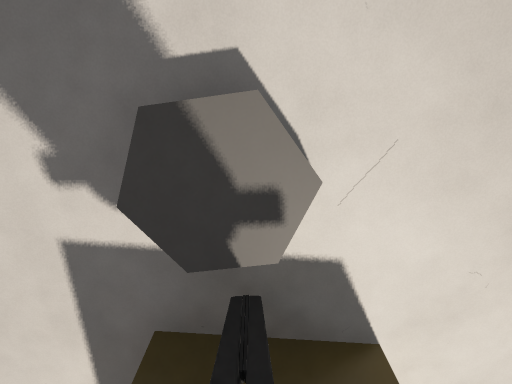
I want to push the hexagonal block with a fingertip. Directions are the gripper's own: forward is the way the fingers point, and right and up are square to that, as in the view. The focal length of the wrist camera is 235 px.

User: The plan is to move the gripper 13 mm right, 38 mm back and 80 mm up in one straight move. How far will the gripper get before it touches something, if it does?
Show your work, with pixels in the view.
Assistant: Path of the gripper's tip: [246, 300] to [276, 197]
Height above the table: 11 mm to 56 mm
Nothing is in the way.
Answer: All the way

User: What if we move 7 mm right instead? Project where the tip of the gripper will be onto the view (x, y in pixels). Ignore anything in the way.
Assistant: [261, 300]

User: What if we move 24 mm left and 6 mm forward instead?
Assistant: [202, 293]
